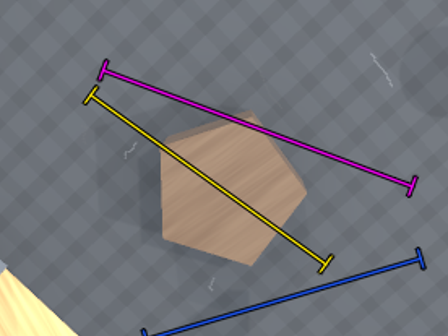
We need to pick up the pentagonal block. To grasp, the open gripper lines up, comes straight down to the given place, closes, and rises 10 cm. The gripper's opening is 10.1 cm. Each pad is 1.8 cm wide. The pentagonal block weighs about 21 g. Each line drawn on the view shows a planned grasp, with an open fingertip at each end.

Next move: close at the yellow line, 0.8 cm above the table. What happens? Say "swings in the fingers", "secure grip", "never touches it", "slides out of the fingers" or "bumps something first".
secure grip
